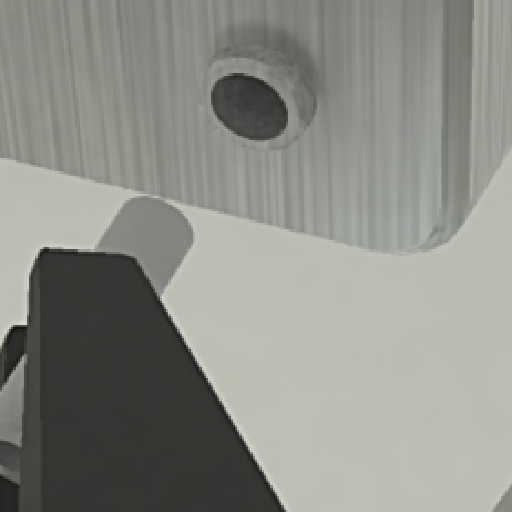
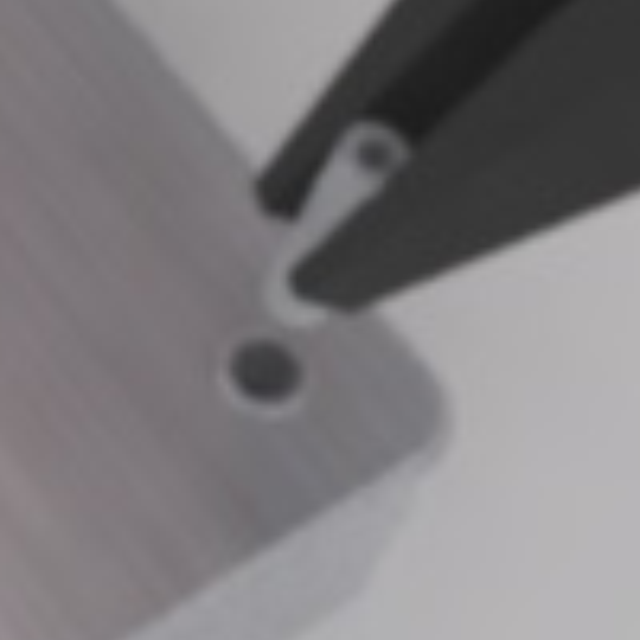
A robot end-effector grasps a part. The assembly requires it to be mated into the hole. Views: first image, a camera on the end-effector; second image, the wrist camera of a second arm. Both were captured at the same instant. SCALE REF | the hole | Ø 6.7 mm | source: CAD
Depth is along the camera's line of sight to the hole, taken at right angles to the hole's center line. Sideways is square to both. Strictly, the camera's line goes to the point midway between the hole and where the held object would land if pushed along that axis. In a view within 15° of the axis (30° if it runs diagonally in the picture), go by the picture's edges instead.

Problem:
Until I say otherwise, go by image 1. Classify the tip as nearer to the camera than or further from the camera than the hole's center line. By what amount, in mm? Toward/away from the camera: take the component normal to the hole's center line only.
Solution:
Further, 1 mm
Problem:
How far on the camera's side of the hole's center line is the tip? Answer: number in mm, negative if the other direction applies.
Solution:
-1
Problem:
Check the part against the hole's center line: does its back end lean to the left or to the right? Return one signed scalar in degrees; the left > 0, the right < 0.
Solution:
-4
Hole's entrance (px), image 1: (248, 107)
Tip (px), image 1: (156, 226)
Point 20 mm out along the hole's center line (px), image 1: (137, 253)
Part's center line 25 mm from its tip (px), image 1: (15, 447)
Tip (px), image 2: (296, 298)
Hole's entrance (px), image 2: (265, 370)
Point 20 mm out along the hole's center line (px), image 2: (305, 272)
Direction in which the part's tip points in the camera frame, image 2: [-0.09, 0.51, 0.86]
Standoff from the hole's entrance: 16 mm
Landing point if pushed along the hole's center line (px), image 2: (265, 375)
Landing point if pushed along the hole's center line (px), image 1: (244, 110)
